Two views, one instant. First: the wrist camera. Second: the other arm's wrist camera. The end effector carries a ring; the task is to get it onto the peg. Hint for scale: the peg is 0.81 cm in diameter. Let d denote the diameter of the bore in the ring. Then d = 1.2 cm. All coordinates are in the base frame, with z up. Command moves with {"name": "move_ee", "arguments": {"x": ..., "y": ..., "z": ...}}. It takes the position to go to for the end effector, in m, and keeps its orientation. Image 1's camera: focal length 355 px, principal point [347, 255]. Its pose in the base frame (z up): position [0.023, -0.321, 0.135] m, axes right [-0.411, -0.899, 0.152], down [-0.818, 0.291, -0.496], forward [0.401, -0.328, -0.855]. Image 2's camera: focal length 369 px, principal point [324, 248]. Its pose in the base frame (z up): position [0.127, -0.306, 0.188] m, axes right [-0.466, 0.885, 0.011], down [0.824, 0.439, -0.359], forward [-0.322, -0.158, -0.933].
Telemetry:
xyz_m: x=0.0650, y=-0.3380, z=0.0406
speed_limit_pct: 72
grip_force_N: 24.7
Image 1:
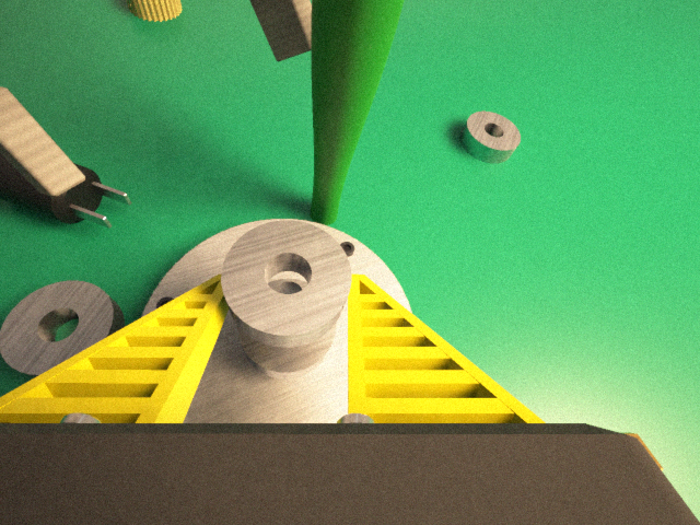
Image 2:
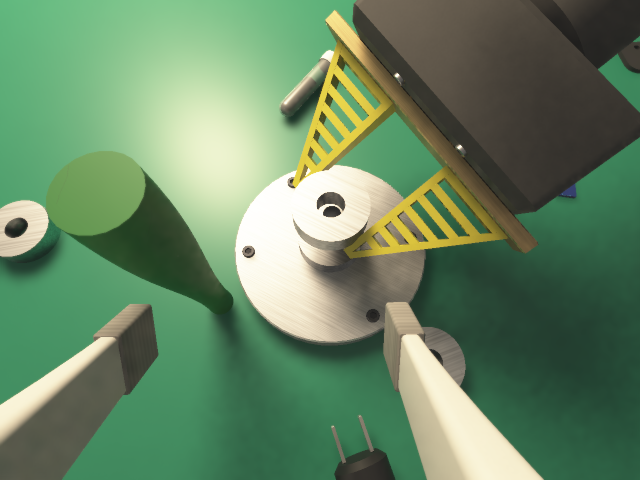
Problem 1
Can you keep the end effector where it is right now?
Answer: {"name": "move_ee", "arguments": {"x": 0.0650, "y": -0.3380, "z": 0.0406}}

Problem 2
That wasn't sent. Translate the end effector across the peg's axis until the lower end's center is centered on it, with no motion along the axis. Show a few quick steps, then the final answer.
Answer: Now at x=0.0650, y=-0.3380, z=0.0406
Move by x=-0.0013, y=0.0002, z=0.0000
x: 0.0650 - 0.0013 = 0.0637
y: -0.3380 + 0.0002 = -0.3378
z: 0.0406 + 0.0000 = 0.0406
Answer: {"name": "move_ee", "arguments": {"x": 0.0637, "y": -0.3378, "z": 0.0406}}
